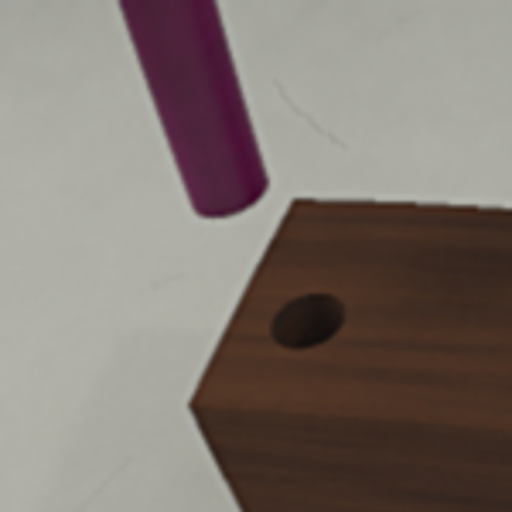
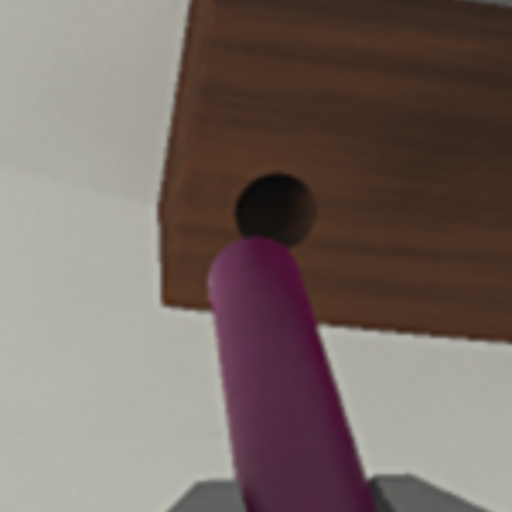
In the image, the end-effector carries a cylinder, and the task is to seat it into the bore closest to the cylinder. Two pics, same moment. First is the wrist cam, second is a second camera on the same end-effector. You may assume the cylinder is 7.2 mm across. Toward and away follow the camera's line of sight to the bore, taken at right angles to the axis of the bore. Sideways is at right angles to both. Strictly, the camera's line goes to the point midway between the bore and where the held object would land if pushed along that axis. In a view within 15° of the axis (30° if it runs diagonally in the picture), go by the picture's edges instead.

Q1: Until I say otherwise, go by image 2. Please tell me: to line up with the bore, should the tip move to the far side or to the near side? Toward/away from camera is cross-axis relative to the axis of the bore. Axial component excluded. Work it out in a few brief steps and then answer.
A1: Image 2: tip at (254, 280), bore at (276, 212)
Image 1: tip at (229, 192), bore at (308, 320)
Let g be the gap along the axis, d the offset away from image 2's camera, and s the offset to the right in image 2
s ≈ -3.3 mm
In image 2 it looks 4.6 mm out along the axis: 0.35 g + 0.94 d + 0.04 s = 4.6
In image 1 it looks 13.6 mm out along the axis: 0.73 g - 0.68 d - 0.09 s = 13.6
Solving: g = 17.0 mm, d = -1.3 mm
=> far side
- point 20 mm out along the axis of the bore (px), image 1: (258, 165)
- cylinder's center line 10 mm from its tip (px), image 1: (200, 104)
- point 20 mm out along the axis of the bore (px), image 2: (304, 298)
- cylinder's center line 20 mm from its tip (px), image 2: (282, 401)
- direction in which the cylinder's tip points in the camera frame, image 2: [0.00, -0.19, 0.98]
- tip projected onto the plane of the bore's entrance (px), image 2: (237, 209)
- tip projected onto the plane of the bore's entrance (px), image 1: (274, 320)
